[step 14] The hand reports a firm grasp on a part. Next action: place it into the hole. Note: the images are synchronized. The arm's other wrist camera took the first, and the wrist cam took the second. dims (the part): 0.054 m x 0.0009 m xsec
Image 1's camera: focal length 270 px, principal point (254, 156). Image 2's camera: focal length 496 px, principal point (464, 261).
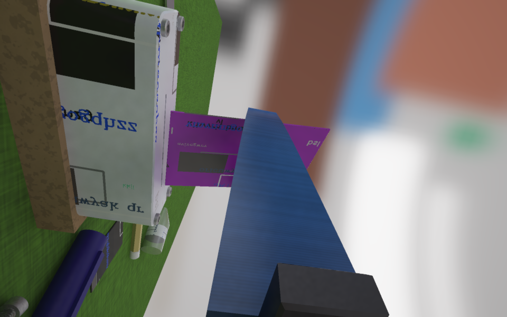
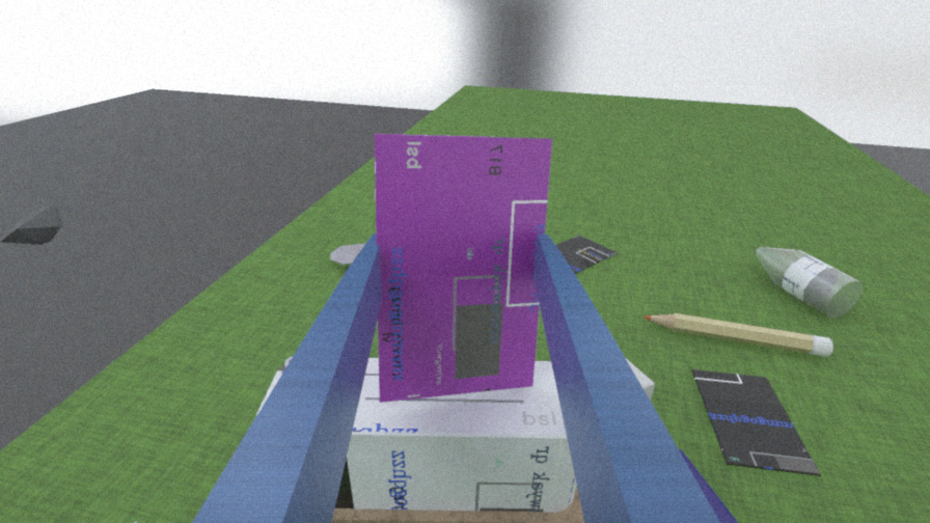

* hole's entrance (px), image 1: (163, 144)
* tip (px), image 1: (167, 152)
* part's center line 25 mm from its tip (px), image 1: (214, 155)
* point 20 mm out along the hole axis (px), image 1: (202, 151)
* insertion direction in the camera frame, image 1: [-0.98, -0.18, -0.11]
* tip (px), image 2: (458, 393)
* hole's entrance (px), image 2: (444, 400)
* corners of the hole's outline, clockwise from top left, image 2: (369, 397), (520, 400), (520, 402), (368, 400)
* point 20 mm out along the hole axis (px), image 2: (444, 355)
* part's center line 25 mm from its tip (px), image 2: (460, 326)
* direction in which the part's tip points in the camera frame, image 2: [-0.03, 0.96, 0.28]
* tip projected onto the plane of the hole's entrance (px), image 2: (458, 398)
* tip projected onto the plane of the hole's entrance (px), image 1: (163, 151)
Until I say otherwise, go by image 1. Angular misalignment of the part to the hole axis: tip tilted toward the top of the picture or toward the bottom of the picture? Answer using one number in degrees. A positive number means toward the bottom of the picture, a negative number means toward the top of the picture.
6
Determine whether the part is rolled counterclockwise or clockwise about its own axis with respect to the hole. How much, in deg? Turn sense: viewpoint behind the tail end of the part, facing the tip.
14° counterclockwise
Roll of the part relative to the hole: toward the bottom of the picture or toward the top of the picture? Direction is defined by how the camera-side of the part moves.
down
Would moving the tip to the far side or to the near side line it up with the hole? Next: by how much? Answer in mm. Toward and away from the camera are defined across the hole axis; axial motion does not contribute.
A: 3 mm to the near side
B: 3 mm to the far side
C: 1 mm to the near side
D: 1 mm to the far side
A
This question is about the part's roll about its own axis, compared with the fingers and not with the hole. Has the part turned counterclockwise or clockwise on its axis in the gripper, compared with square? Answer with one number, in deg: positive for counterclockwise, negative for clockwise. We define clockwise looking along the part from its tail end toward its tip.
14
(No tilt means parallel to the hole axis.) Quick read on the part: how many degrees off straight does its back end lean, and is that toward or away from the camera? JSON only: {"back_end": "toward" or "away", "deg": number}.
{"back_end": "away", "deg": 12}
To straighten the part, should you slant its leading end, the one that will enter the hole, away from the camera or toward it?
away
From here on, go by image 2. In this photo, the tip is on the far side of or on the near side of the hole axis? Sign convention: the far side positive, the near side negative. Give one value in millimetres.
1
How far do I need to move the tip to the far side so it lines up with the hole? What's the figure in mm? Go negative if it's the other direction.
-1
